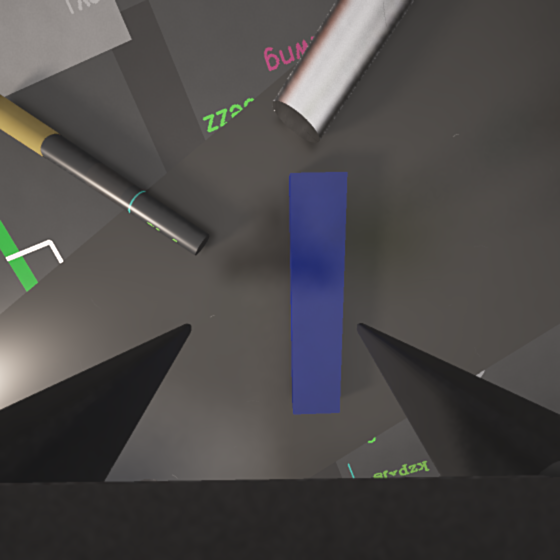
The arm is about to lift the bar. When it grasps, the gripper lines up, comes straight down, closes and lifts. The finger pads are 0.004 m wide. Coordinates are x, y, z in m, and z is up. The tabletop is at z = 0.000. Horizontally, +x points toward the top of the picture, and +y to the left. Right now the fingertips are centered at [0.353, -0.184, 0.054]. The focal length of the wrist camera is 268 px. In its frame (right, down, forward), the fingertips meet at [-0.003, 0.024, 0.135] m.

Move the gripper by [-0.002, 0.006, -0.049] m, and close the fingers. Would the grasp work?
No

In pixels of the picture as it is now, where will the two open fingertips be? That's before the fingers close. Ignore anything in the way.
[203, 301] and [325, 301]

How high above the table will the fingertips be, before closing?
0.005 m

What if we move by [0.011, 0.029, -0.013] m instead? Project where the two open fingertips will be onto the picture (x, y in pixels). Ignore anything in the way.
[142, 299] and [297, 299]
